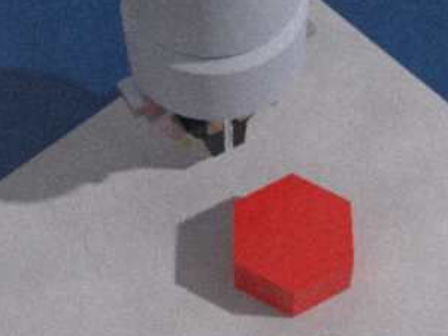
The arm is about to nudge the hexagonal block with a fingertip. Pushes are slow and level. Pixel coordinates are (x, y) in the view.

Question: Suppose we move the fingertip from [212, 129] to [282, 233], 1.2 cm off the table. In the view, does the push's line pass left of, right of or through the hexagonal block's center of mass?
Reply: Through it

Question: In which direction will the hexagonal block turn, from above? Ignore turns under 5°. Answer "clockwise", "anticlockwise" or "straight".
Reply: straight
